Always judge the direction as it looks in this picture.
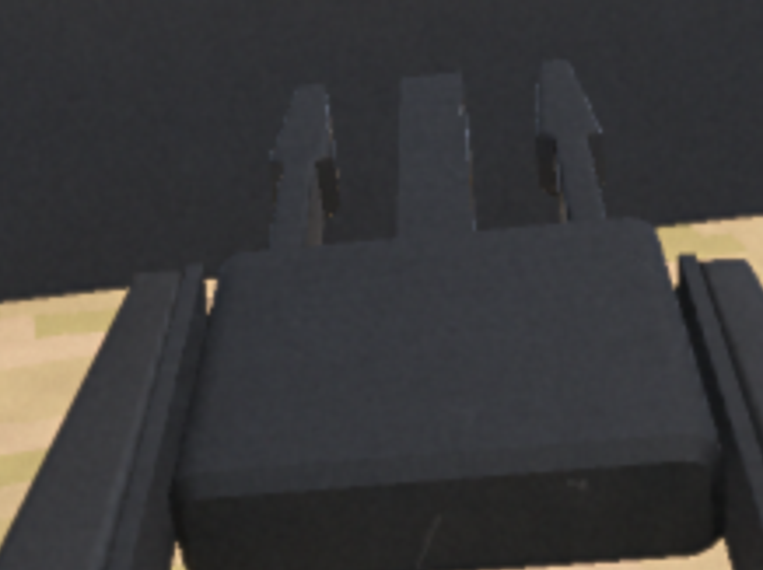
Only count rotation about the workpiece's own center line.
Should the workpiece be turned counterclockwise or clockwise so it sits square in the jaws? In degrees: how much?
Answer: 5° clockwise
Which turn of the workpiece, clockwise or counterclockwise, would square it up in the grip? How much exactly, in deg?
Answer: 5° clockwise
